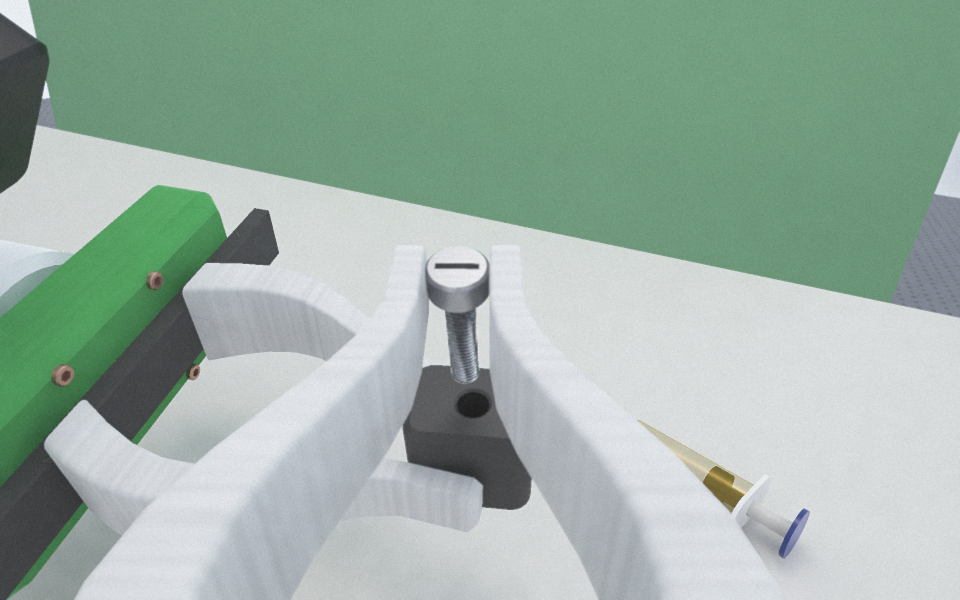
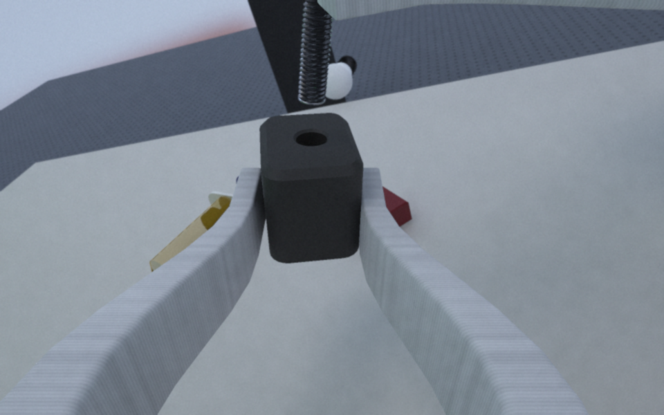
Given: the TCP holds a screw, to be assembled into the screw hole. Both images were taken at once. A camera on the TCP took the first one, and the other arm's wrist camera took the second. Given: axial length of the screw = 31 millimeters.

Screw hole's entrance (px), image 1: [472, 403]
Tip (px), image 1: [465, 373]
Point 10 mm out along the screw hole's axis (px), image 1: [471, 372]
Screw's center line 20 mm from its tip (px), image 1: [460, 309]
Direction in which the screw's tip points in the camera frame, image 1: [0.03, 0.68, 0.73]
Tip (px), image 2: [311, 99]
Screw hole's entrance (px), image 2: [311, 137]
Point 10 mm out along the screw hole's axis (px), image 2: [310, 96]
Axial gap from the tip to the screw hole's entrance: 9.7 mm
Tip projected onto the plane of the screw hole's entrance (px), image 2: [312, 140]
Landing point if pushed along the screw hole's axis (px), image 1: [466, 403]
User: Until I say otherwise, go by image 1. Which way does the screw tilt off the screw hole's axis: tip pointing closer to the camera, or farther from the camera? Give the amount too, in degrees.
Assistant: 5.2° farther
